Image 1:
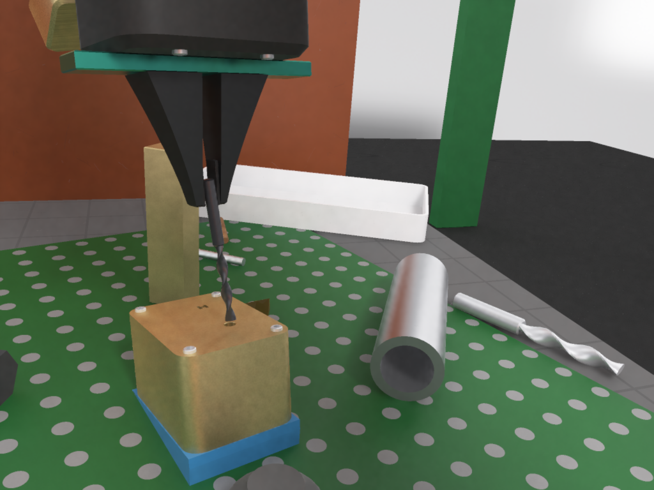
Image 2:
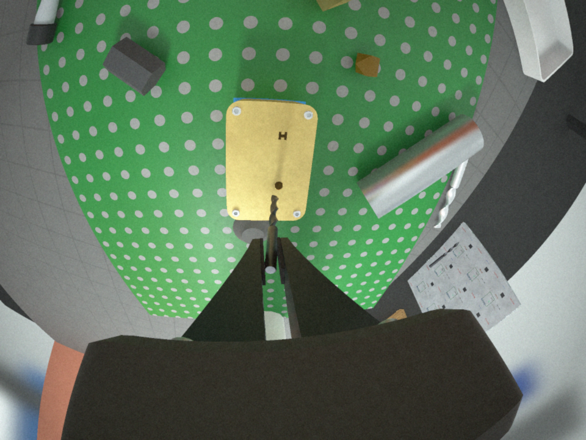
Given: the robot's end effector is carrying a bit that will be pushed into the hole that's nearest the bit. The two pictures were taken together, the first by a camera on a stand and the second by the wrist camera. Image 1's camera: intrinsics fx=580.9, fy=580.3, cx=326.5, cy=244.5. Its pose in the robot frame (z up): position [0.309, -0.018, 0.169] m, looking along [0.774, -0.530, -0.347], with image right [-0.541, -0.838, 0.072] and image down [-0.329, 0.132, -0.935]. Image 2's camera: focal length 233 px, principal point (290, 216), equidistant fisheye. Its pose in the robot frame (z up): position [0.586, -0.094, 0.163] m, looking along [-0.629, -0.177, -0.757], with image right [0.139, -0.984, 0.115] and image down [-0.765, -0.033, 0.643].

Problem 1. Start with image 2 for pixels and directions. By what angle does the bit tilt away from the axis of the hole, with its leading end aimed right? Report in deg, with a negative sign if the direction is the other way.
6.0

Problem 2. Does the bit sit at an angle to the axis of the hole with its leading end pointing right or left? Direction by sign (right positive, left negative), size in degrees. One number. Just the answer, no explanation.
6.0

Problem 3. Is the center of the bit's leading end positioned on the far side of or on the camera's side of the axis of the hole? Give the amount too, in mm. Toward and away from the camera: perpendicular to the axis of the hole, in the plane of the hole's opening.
5.1 mm to the far side

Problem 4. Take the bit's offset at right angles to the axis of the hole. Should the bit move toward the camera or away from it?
toward
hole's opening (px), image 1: (229, 324)
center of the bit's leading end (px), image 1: (230, 320)
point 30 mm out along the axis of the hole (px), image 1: (225, 256)
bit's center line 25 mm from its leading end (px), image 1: (221, 263)
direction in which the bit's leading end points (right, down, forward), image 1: [0.10, 0.95, 0.28]
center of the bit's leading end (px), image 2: (275, 197)
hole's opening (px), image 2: (278, 185)
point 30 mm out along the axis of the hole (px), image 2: (284, 210)
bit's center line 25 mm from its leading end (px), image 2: (273, 219)
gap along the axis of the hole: 3.9 mm
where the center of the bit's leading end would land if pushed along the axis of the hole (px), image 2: (274, 194)
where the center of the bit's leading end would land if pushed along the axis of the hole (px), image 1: (231, 328)

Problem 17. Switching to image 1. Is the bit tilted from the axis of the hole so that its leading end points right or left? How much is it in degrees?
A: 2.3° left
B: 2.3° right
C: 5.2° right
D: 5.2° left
C
